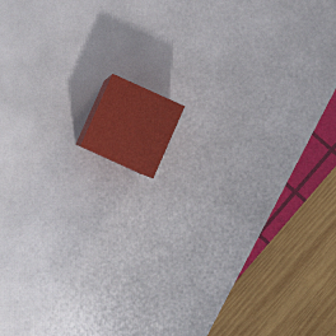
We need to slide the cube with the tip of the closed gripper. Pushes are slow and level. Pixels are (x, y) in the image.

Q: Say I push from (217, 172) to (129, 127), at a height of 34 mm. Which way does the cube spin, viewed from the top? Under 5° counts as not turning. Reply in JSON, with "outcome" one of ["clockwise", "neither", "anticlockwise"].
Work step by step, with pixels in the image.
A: In the image, it goes mostly left.
The center of mass is at (127, 126).
The push's line passes through the center of mass.
Pushing left, through the center of mass, slides it with almost no turn.
Answer: {"outcome": "neither"}
